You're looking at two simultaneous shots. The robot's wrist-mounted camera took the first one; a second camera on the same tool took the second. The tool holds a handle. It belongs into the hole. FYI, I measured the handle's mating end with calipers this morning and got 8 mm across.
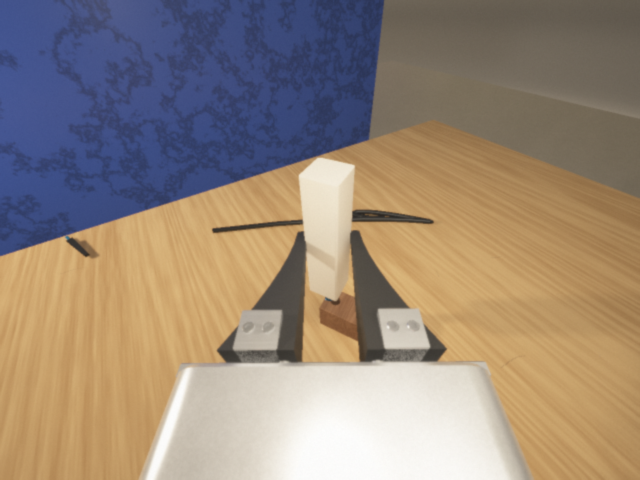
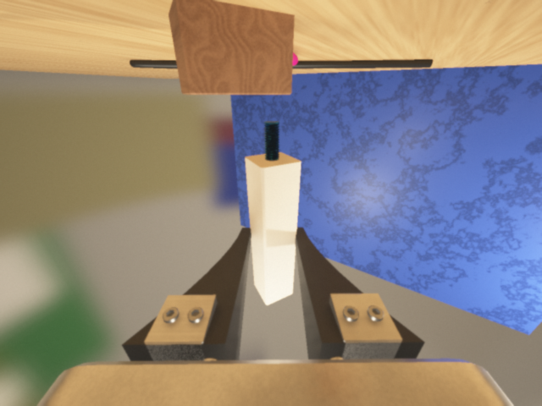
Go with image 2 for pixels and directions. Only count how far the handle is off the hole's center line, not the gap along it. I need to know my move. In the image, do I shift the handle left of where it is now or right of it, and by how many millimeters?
Left of it, 5.1 mm

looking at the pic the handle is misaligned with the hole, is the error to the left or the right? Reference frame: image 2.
to the right

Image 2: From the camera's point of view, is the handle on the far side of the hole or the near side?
The near side
